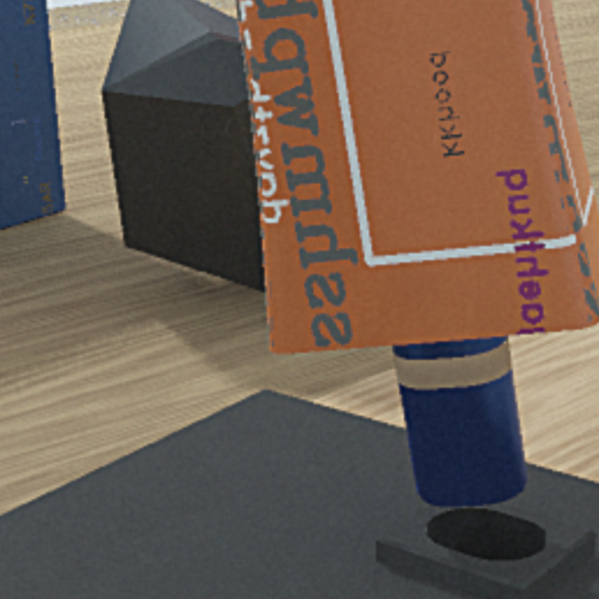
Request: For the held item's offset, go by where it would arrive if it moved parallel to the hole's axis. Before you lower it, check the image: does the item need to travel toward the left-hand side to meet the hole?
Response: No
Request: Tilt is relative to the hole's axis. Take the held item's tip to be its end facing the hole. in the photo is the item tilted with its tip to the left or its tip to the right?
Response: right
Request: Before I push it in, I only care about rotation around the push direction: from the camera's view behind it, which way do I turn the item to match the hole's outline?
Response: Clockwise
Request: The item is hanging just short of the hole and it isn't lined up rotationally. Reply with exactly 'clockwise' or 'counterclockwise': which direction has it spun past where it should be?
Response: counterclockwise
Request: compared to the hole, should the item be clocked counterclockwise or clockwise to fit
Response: clockwise
